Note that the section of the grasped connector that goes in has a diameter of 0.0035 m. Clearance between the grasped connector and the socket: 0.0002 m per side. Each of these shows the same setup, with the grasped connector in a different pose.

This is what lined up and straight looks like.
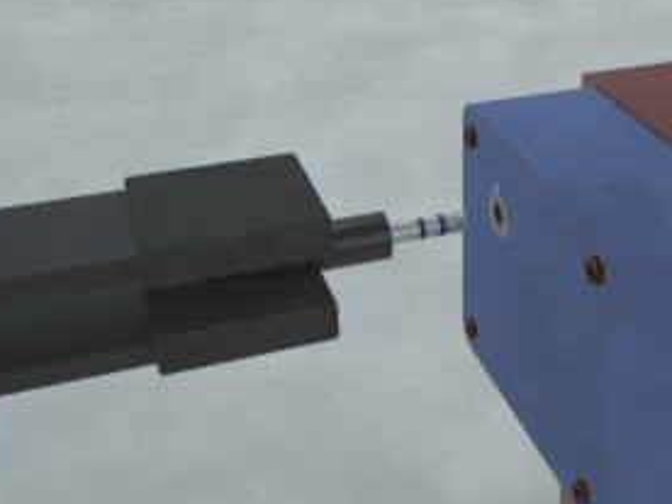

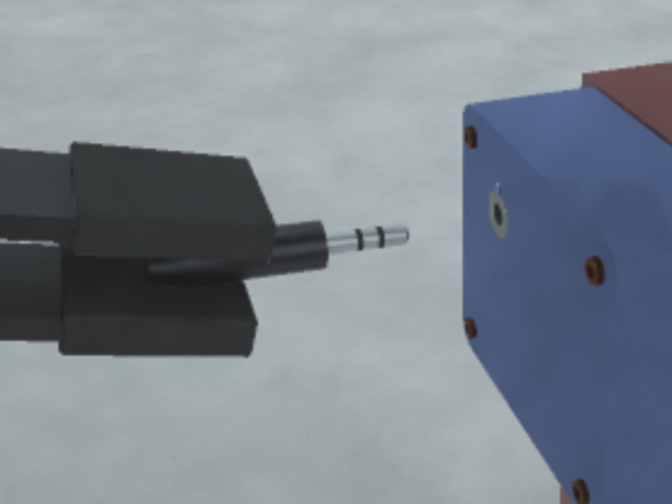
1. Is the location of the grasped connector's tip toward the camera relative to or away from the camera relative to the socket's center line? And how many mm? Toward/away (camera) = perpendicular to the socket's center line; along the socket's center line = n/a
away, 1.1 mm
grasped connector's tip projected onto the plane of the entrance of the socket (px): (496, 217)
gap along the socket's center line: 15.9 mm

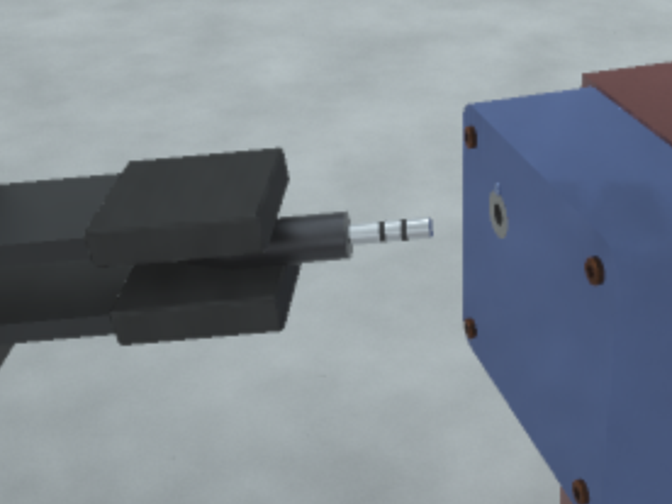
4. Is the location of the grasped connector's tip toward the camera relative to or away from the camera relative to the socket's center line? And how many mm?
0.0 mm
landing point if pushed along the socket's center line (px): (498, 215)
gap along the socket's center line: 11.6 mm

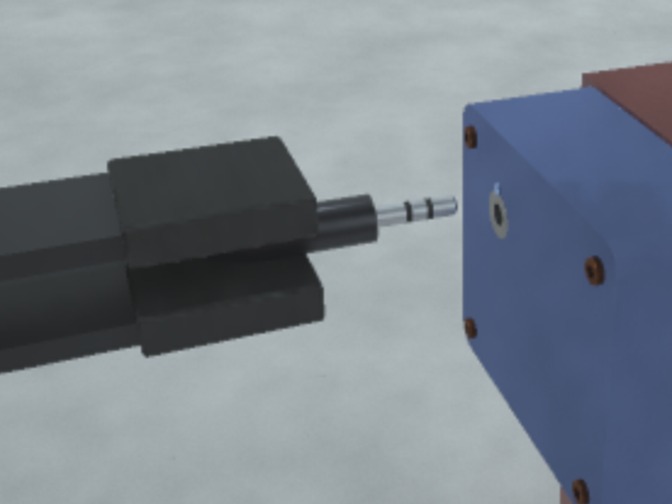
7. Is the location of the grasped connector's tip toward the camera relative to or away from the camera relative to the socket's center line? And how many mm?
toward, 1.5 mm
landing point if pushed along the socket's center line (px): (498, 196)
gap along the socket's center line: 7.6 mm

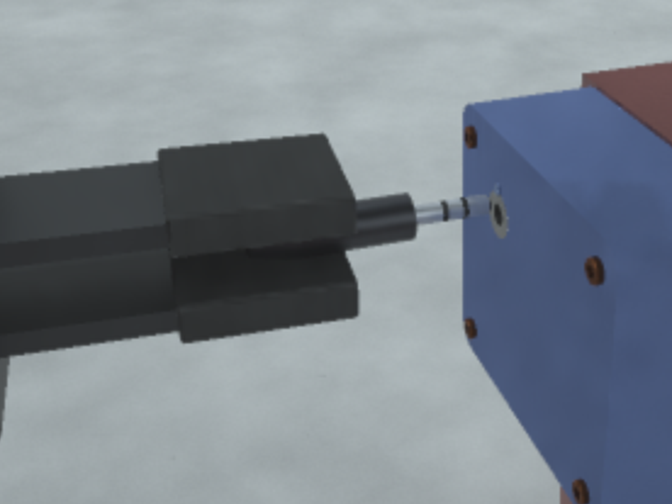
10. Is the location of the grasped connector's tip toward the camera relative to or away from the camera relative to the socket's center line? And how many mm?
away, 0.8 mm
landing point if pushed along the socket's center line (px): (494, 202)
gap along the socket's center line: 1.0 mm

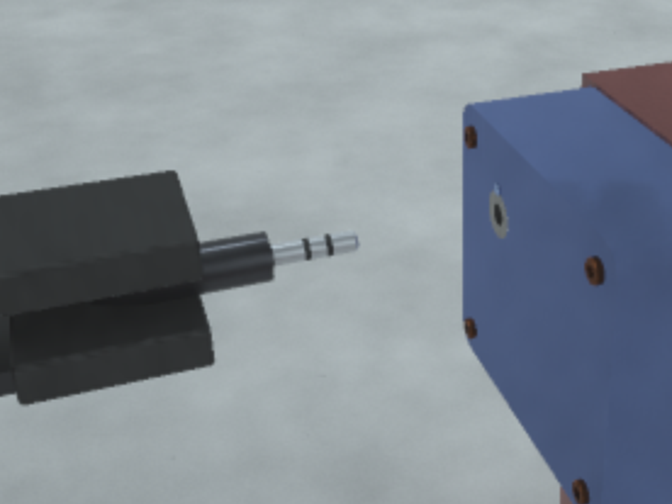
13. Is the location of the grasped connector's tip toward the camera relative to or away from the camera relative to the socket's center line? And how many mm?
0.0 mm
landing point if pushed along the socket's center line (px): (498, 214)
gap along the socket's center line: 24.5 mm

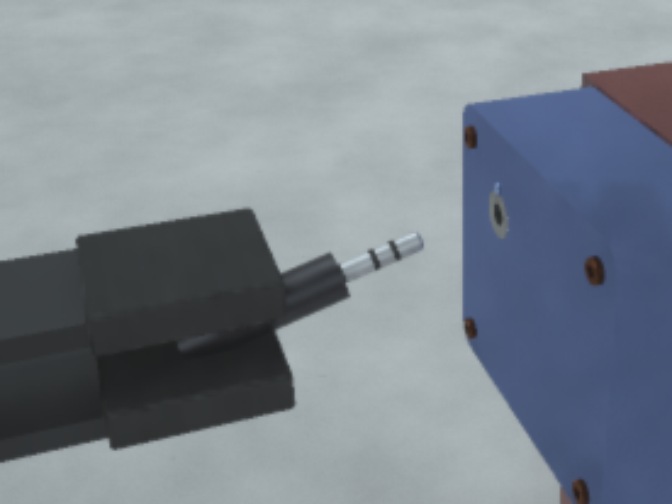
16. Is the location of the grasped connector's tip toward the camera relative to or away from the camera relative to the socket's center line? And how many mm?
toward, 2.2 mm
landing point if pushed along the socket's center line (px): (504, 223)
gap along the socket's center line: 14.6 mm

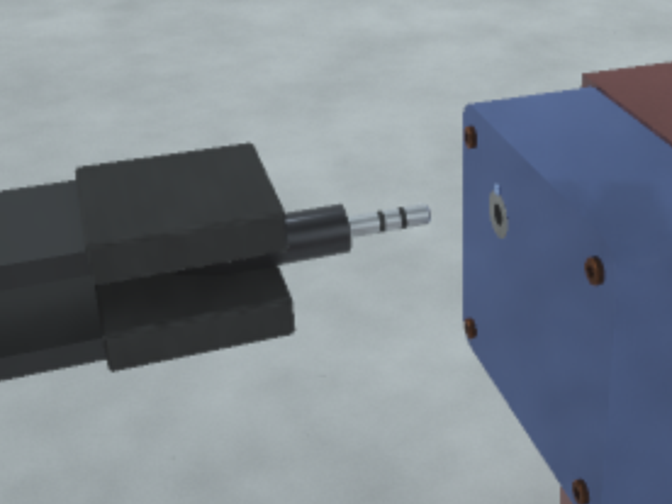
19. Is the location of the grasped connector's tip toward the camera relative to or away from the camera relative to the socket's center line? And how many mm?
toward, 1.3 mm
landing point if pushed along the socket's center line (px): (498, 201)
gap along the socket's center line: 12.3 mm
